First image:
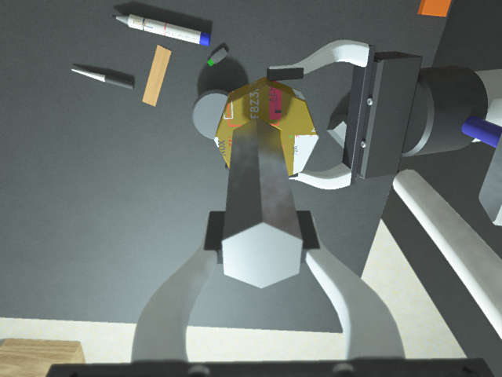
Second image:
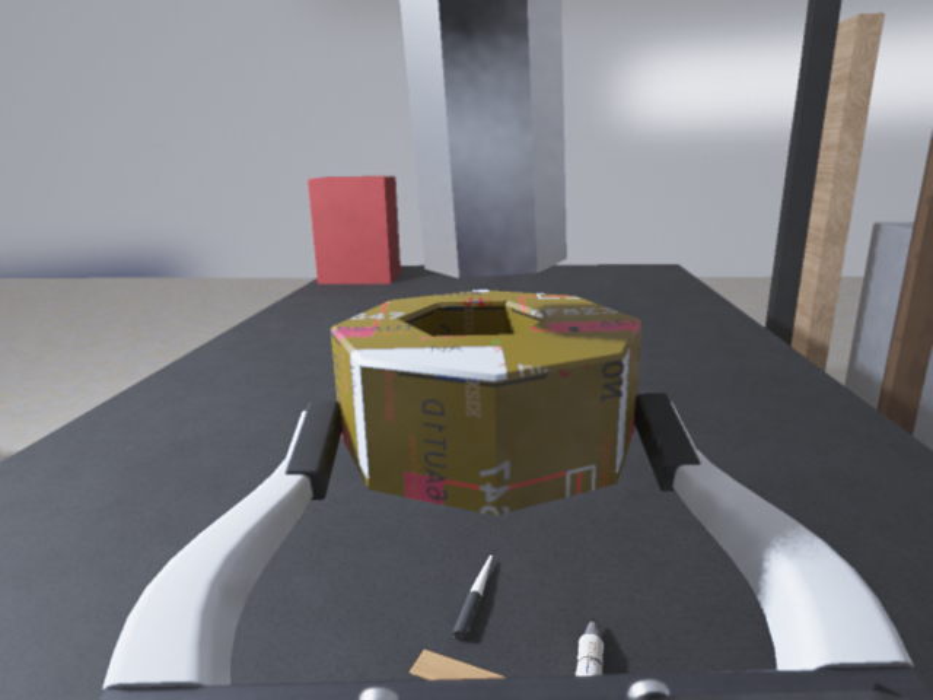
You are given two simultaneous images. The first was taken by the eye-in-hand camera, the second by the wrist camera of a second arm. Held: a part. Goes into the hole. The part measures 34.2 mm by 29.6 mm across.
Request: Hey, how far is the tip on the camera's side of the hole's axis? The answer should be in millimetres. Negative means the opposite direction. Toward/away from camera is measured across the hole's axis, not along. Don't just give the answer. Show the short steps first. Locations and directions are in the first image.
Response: The first image: tip at (255, 142), hole at (259, 143)
The second image: tip at (495, 263), hole at (473, 316)
Let g be the gap along the axis, d the offset away from the first image's camera, and s the offset to the right in the first image
s ≈ -2.2 mm
In the first image it looks -0.8 mm out along the axis: 0.37 g + 0.93 d + 0.01 s = -0.8
In the second image it looks 12.6 mm out along the axis: 0.97 g - 0.02 d - 0.25 s = 12.6
Solving: g = 12.3 mm, d = -5.7 mm
=> 5.7
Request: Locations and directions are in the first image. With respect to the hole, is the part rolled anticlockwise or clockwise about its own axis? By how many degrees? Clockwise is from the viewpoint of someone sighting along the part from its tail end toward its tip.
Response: Clockwise, 1°
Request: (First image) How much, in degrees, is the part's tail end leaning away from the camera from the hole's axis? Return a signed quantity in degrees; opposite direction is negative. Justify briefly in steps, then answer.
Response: Tip at (255, 142)
50 mm back along its center line: (257, 181)
If it were straight, that would be at (257, 177)
The difference has a component of 4.2 px further from the camera
At about 1.68 px/mm, that's 4.2 / 1.68 = 2.5 mm
Its tail end leans asin(2.5 / 50) = 3° that way, so its tip points nearer to the camera
=> 3
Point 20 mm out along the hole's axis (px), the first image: (260, 154)
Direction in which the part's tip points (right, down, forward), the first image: [-0.02, -0.53, 0.85]
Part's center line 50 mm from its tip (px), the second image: (482, 33)
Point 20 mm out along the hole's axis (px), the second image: (472, 233)
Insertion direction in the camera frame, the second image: [0.02, 0.95, 0.30]
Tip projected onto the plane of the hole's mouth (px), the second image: (496, 313)
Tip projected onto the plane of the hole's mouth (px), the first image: (255, 135)
